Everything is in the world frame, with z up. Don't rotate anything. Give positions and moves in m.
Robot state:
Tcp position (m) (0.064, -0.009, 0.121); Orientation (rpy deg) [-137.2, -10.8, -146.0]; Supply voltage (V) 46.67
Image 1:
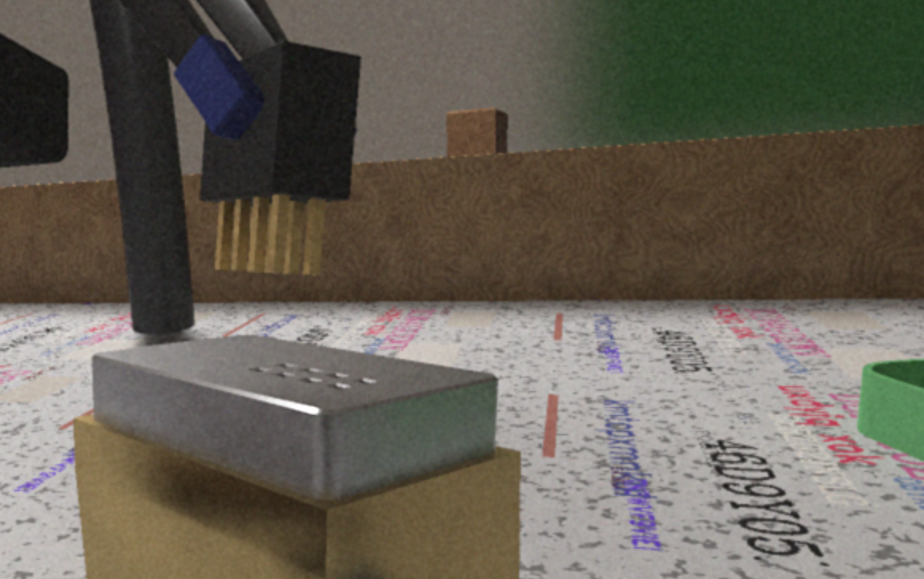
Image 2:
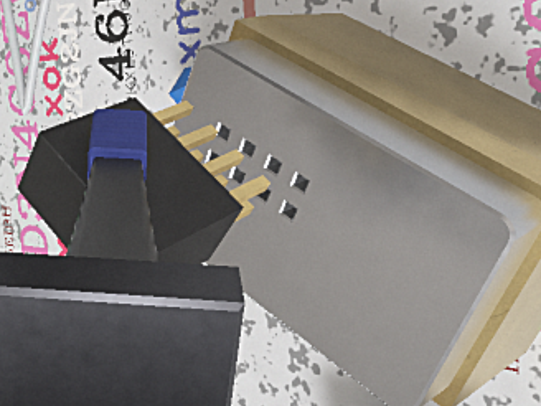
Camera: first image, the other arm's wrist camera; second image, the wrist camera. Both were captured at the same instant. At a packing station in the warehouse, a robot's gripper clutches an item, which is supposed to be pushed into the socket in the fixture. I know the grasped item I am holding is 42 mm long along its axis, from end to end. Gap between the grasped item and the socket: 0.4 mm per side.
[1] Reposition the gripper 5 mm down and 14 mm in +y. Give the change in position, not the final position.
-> (0.000, 0.014, -0.005)
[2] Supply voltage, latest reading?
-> 46.67 V
